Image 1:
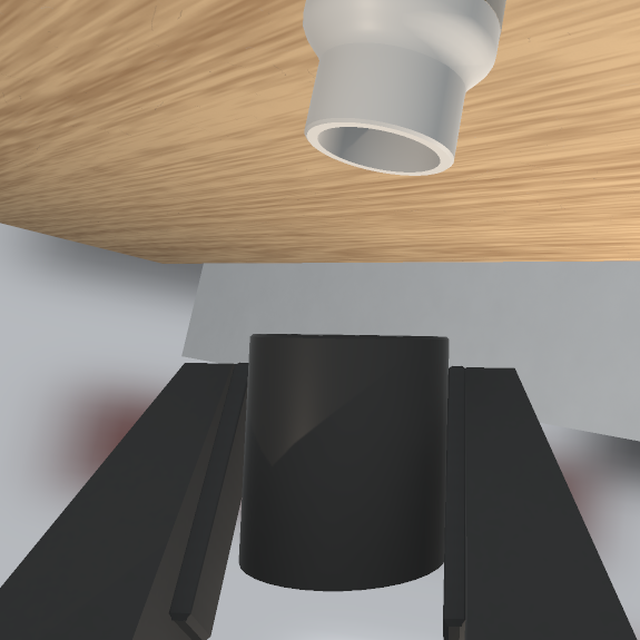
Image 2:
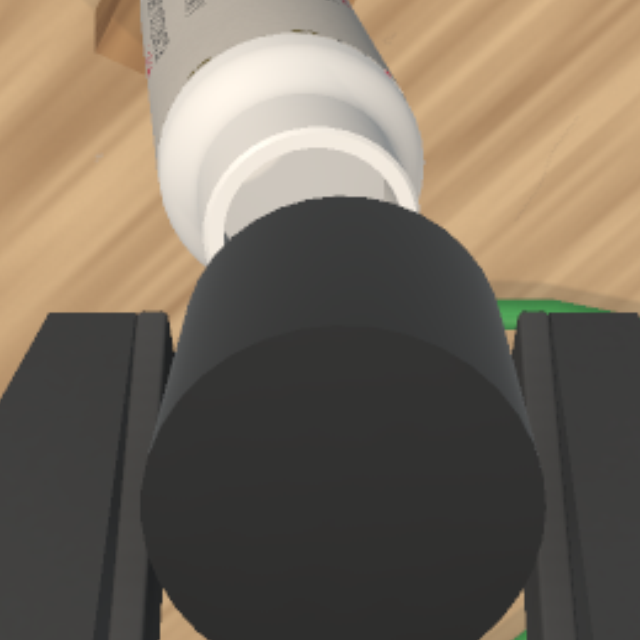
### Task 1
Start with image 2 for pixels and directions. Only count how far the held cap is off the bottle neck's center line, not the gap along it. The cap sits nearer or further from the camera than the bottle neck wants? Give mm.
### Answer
Nearer, 0.7 mm.
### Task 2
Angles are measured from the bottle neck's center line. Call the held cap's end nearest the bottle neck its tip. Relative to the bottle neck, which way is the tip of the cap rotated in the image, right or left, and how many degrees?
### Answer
Right, 7 degrees
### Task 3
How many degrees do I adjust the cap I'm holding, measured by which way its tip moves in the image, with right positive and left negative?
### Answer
-7°
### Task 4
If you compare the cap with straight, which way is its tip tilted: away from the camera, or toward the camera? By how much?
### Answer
Away from the camera, 7 degrees
